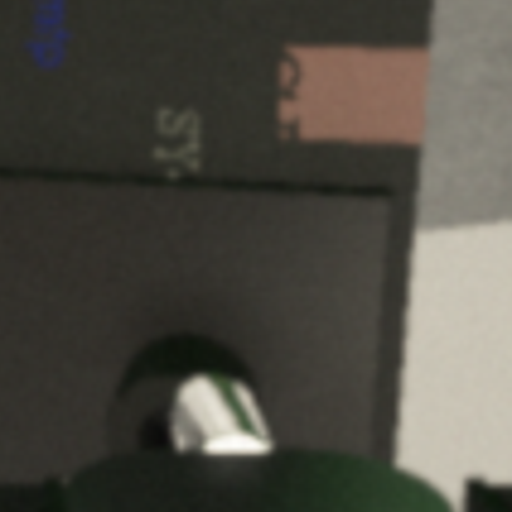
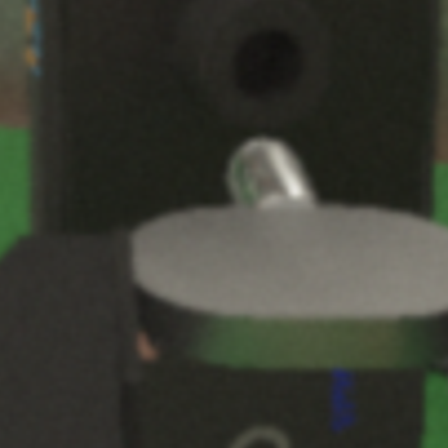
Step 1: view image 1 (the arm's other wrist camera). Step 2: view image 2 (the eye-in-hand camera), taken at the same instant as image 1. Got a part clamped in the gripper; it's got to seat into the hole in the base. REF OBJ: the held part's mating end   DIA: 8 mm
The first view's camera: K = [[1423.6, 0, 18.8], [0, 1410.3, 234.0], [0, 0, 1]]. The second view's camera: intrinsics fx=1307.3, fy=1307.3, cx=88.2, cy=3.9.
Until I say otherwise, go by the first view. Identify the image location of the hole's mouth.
(176, 442)

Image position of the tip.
(210, 410)

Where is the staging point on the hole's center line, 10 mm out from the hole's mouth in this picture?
(164, 484)

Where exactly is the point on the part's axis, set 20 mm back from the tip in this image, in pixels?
(240, 493)

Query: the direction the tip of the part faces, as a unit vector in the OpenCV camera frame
[0.00, -0.24, 0.97]

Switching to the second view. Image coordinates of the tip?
(264, 173)

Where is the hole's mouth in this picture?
(268, 65)

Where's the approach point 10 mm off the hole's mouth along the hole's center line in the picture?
(300, 84)

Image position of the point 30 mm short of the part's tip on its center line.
(309, 299)

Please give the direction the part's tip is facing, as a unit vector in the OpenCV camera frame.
[0.00, -0.24, 0.97]

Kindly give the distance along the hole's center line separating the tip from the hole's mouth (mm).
11 mm

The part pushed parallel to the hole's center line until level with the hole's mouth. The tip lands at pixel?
(230, 145)

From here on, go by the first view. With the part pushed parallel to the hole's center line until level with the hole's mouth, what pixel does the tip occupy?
(220, 368)

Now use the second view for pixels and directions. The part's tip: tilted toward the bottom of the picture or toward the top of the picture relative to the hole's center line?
up

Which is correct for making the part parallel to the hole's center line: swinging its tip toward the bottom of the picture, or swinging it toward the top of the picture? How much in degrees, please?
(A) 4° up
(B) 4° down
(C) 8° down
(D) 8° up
B

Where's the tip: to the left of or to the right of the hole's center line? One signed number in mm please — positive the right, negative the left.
-4

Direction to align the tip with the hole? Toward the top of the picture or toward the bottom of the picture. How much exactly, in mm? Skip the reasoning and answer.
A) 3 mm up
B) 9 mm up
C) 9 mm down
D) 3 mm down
B

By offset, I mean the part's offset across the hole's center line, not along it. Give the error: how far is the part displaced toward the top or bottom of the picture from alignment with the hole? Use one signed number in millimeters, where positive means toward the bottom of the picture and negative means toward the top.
+9 mm

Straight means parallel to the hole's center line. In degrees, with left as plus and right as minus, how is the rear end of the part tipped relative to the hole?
+13°

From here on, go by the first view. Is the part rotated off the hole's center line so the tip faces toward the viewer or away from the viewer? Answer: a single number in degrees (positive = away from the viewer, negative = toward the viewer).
6
